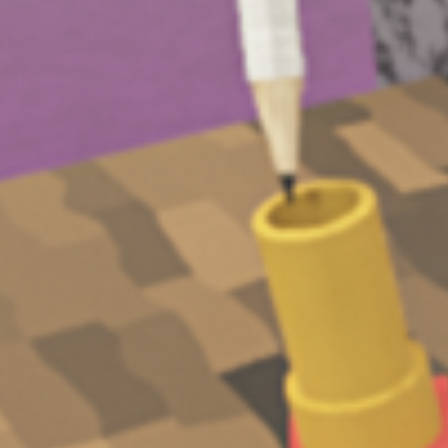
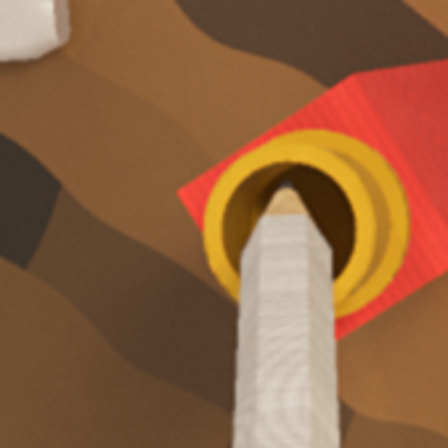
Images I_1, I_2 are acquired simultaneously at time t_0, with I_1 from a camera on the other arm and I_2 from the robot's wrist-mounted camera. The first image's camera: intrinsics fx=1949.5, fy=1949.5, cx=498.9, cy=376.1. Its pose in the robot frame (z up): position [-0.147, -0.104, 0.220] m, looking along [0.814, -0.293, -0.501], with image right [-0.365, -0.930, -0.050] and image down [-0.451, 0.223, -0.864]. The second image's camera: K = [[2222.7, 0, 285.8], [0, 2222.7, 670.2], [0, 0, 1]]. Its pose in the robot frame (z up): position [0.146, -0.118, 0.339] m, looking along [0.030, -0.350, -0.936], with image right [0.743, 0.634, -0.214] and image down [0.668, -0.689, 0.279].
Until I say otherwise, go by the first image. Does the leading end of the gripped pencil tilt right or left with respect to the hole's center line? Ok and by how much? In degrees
Left, 8.4 degrees

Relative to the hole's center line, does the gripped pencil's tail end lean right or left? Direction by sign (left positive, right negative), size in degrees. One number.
-8.4

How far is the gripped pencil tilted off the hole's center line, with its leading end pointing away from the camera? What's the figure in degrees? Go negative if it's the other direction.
-19.8

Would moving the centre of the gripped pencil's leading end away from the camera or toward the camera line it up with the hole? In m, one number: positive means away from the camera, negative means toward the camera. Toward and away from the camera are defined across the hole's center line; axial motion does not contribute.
0.004

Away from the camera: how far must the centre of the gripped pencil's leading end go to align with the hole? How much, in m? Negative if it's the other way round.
0.004

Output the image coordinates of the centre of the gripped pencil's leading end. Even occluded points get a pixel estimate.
[290, 203]

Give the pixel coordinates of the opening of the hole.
[313, 207]

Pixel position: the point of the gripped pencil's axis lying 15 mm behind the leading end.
[279, 104]

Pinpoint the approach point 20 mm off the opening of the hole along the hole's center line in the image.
[282, 88]

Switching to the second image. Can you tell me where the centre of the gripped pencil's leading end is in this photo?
[286, 184]

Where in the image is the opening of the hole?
[288, 231]

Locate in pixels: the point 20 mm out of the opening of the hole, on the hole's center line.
[269, 235]

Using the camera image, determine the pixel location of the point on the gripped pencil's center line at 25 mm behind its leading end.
[286, 275]

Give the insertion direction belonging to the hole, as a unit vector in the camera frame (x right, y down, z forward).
[0.10, -0.21, 0.97]

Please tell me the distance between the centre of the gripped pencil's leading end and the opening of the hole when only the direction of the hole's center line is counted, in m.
0.003 m

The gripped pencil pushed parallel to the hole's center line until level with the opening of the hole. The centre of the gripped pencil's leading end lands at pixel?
[289, 184]

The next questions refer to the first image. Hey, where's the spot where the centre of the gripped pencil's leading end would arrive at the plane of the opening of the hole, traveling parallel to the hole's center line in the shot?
[295, 223]

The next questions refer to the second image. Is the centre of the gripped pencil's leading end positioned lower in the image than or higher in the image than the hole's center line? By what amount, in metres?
Higher, 0.005 m

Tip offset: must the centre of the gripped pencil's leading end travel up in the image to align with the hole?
No
